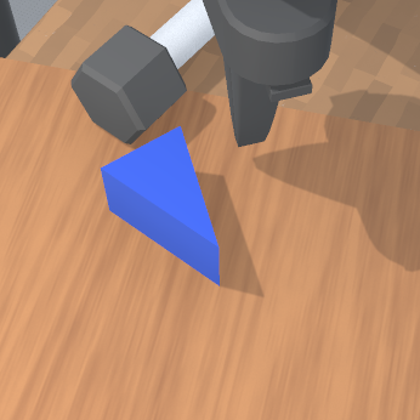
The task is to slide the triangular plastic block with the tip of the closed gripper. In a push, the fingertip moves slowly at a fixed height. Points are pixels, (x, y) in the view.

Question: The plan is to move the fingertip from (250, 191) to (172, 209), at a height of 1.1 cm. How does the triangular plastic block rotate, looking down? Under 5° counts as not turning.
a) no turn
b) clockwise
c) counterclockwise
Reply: a
